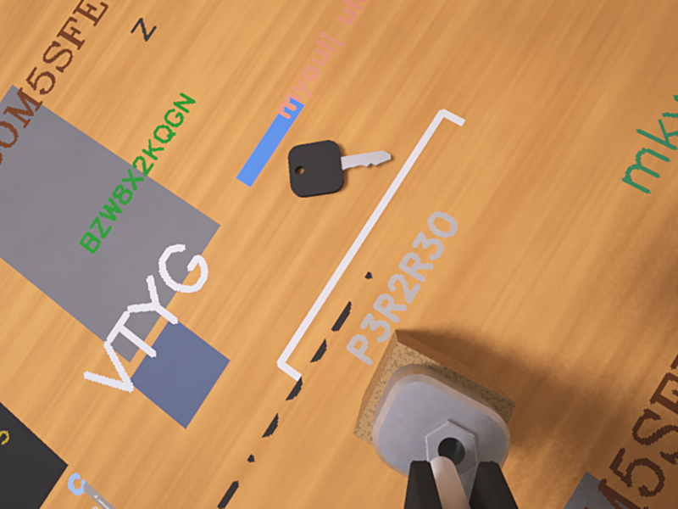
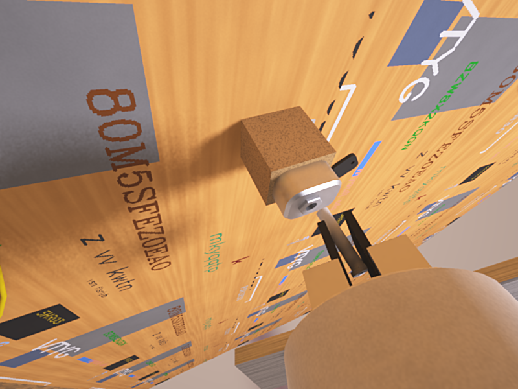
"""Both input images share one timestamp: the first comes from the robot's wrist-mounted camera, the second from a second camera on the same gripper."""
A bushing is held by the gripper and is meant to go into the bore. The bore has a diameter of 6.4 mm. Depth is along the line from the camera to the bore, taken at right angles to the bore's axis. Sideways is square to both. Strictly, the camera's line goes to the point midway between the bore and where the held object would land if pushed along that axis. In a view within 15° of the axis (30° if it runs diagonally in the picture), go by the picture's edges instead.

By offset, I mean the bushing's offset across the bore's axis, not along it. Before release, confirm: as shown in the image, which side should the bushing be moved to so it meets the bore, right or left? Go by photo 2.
Left

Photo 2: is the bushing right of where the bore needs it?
yes

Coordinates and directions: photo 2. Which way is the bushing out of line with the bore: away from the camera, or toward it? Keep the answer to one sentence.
It is out of line toward the camera.
